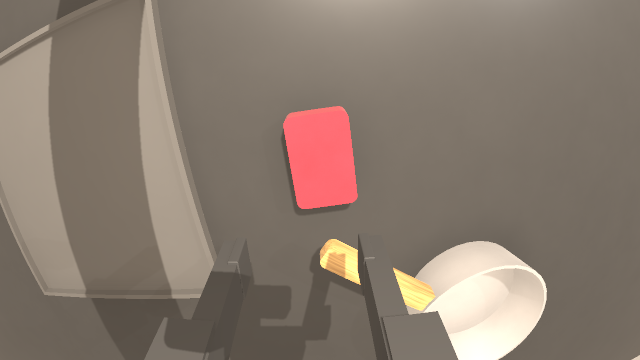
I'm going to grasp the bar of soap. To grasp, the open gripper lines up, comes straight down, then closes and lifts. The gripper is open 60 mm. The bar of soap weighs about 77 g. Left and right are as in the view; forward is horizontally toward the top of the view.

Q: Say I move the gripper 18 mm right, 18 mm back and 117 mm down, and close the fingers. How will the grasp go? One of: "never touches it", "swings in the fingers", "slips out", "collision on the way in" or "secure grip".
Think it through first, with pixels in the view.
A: Open fingertips: (292, 198) and (360, 195)
Their height above the table: 10 mm
Way in: clear.
The fingers overlap it by 13 mm from their tips.
Width at the pads: 51 mm
Once gripped, the pads press on it head-on.
Weight: about 77 g
Center of mass: (321, 157), 36 mm horizontally from the middle of where it's gripped
The pads can hold that.
Answer: secure grip

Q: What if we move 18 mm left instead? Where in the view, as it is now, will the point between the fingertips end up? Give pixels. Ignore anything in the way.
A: (270, 254)

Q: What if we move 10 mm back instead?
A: (303, 268)
